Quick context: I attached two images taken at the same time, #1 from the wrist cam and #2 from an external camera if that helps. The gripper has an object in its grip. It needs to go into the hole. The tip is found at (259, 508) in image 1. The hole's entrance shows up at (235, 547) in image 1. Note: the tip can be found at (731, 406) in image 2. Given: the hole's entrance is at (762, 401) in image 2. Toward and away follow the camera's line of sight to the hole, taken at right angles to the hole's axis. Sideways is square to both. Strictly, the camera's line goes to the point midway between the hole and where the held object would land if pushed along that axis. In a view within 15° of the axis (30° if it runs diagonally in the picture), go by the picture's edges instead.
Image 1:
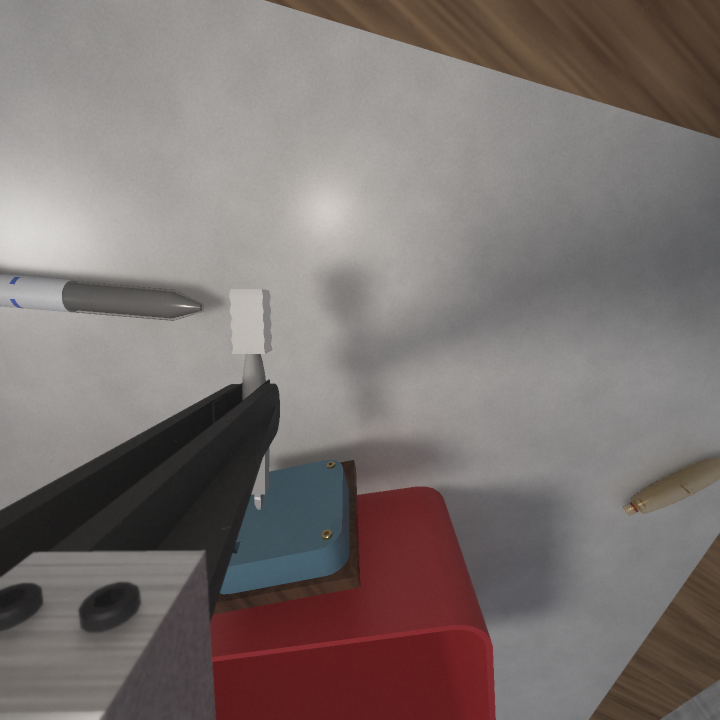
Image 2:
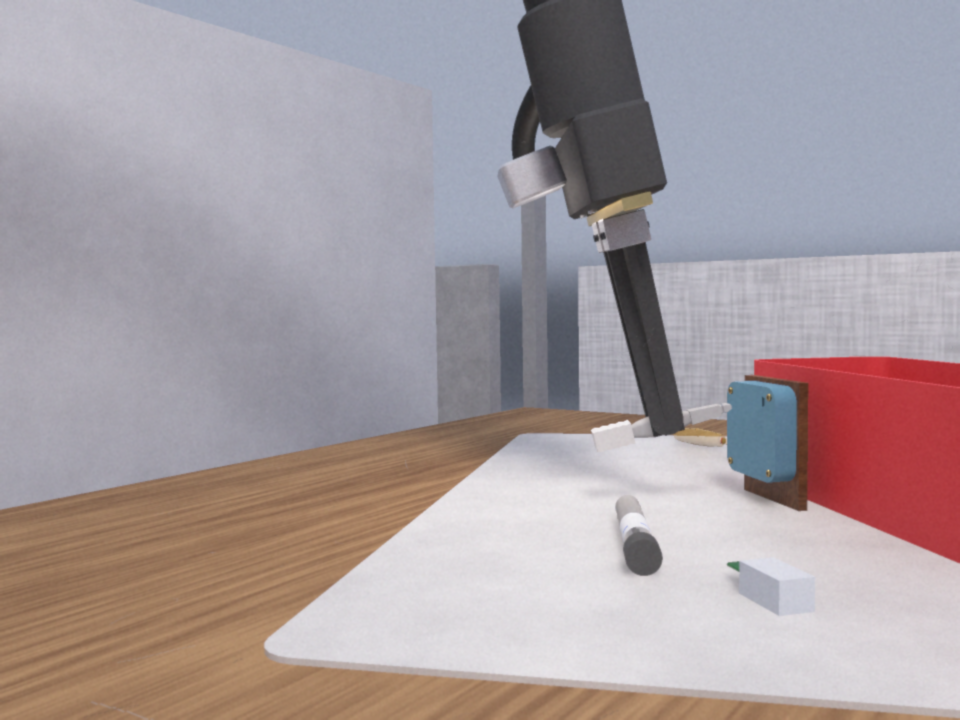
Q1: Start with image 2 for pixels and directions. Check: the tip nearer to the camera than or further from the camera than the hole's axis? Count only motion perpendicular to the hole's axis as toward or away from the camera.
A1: Further
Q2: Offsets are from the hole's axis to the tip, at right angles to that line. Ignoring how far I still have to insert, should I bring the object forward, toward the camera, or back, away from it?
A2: I should bring it forward.
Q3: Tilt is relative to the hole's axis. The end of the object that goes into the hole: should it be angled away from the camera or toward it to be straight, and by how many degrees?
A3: Away from the camera, 14°
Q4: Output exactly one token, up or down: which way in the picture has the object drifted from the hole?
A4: down
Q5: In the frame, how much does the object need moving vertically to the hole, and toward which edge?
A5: 1.9 mm, toward the top edge
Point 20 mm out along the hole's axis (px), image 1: (216, 505)
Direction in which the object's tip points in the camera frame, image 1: [0.01, 0.99, 0.13]
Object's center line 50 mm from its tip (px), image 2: (644, 428)
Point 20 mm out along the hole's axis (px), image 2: (729, 403)
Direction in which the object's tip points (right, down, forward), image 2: [0.97, -0.24, -0.01]
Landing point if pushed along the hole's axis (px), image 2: (751, 405)
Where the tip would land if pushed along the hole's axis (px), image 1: (269, 533)
